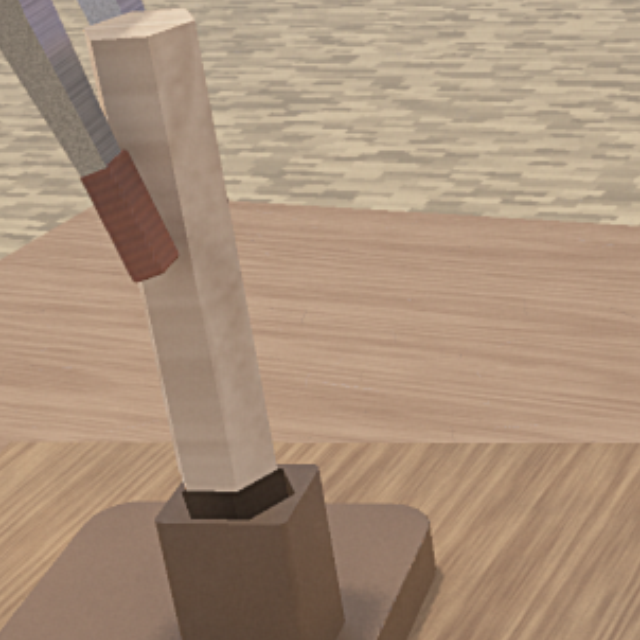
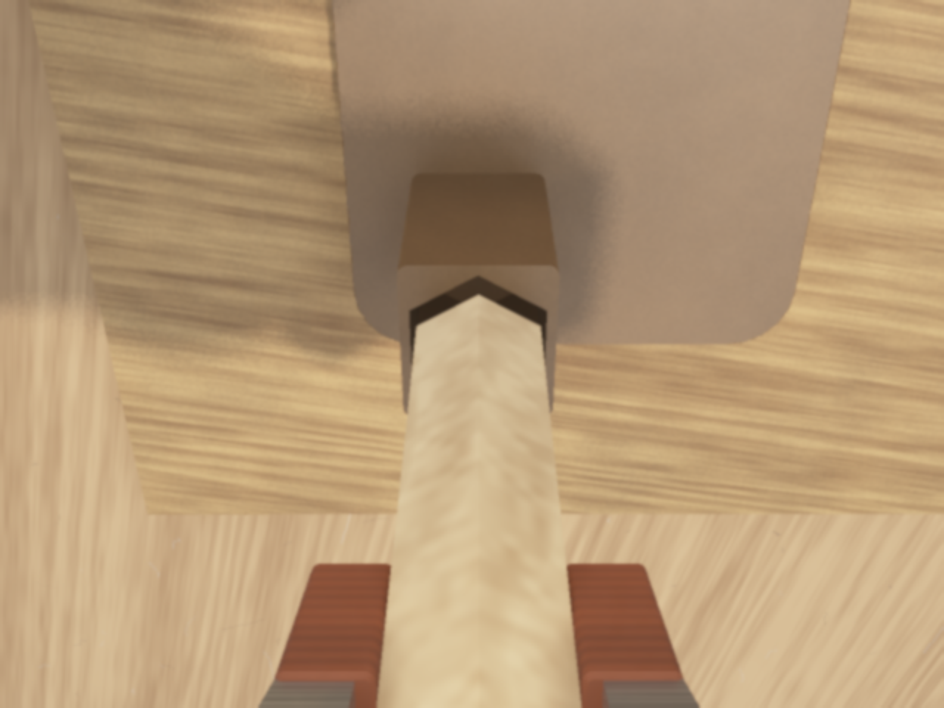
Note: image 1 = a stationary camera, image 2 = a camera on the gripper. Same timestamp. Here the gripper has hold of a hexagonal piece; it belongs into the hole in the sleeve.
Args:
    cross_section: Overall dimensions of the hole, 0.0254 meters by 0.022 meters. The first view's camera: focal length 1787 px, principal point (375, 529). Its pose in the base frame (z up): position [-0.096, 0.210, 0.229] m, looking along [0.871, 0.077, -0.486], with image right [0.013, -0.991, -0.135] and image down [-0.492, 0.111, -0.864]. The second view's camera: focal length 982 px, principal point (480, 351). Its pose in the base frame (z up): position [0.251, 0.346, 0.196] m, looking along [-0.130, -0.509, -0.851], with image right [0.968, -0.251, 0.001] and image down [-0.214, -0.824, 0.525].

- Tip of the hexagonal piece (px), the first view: (227, 468)
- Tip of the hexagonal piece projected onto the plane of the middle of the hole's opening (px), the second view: (478, 338)
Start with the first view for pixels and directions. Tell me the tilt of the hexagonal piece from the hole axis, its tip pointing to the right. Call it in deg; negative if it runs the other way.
0
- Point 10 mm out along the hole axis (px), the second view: (478, 378)
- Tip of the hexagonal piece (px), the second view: (478, 356)
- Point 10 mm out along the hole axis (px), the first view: (229, 450)
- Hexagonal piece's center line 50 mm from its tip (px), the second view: (478, 589)
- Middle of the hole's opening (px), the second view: (478, 344)
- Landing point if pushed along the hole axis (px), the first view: (232, 492)
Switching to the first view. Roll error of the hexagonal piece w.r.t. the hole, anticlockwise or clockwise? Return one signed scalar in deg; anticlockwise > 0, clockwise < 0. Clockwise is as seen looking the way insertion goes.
0
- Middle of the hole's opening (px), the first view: (237, 493)
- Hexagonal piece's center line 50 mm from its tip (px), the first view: (181, 239)
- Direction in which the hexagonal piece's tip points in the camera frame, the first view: [0.14, 0.86, 0.49]
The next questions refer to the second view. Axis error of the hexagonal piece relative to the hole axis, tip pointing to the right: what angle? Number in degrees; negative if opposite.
0
